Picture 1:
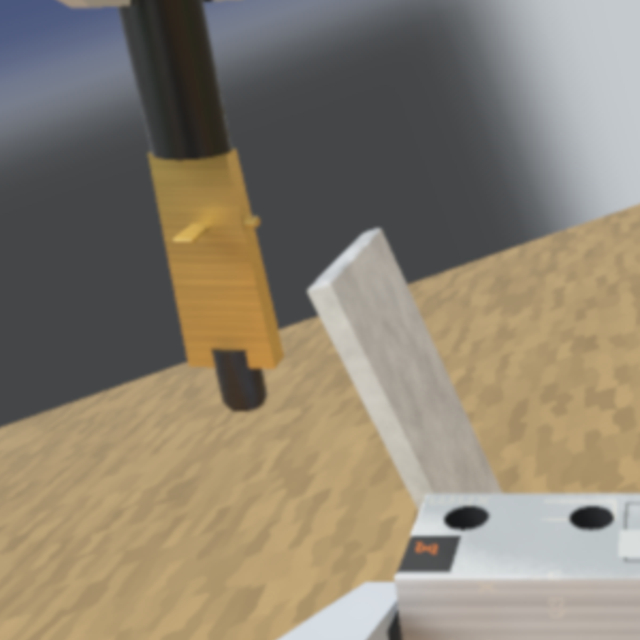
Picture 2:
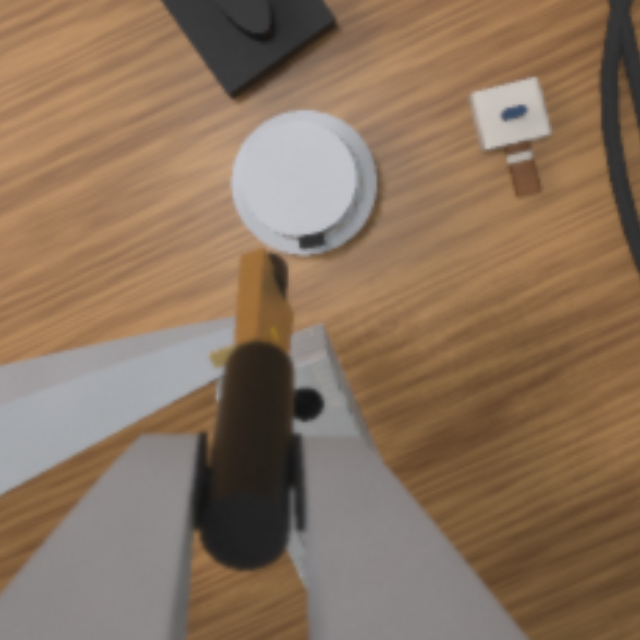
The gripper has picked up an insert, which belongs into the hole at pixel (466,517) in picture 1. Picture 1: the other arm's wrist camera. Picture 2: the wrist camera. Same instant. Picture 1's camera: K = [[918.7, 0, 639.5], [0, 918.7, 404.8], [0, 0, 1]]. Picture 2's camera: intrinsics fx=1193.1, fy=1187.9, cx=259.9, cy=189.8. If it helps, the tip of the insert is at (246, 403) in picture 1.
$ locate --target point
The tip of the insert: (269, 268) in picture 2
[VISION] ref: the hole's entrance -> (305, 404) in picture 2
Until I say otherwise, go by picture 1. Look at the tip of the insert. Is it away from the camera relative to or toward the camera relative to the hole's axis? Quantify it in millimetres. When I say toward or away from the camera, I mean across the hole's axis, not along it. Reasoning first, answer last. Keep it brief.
Picture 1: leading end at (246, 403), hole at (466, 517)
Picture 2: leading end at (269, 268), hole at (305, 404)
Let g be the gap along the axis, d the offset away from picture 1's camera, and s the offset to the right in picture 1
s ≈ -29.5 mm
In picture 1 it looks 21.1 mm out along the axis: 0.84 g + 0.53 d + 0.06 s = 21.1
In picture 2 it looks -22.8 mm out along the axis: 0.44 g - 0.53 d + 0.72 s = -22.8
Solving: g = 16.6 mm, d = 16.8 mm
Final answer: 16.8 mm away

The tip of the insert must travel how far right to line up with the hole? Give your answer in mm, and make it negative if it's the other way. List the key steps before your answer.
Leading end at (246, 403), hole at (466, 517)
Gap along the axis ≈ 16.7 mm
Pushed straight in, it lands at (265, 496)
Its miss has a component of 195.3 px left
Scale that way ≈ 6.63 px/mm
Offset = 195.3 / 6.63 = 29.5 mm
Final answer: +29.5

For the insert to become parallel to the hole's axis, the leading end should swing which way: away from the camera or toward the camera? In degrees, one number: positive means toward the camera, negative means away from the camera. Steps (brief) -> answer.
Leading end at (246, 403)
50 mm back along its center line: (172, 58)
If it were straight, that would be at (174, 55)
The difference has a component of 3.2 px toward the camera
At about 1.08 px/mm, that's 3.2 / 1.08 = 3.0 mm
Its back end leans asin(3.0 / 50) = 3° that way, so its leading end points away from the camera
Final answer: +3
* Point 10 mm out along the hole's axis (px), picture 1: (461, 461)
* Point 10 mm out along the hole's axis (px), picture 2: (307, 429)
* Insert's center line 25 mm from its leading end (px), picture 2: (263, 331)
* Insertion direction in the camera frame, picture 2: [0.00, -0.27, 0.96]
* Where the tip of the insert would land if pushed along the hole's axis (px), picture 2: (268, 236)
